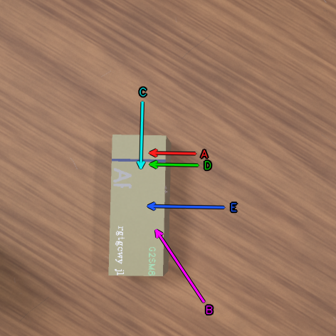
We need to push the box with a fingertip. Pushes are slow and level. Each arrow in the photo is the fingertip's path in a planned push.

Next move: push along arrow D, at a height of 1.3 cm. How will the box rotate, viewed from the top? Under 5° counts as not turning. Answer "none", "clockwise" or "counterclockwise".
counterclockwise
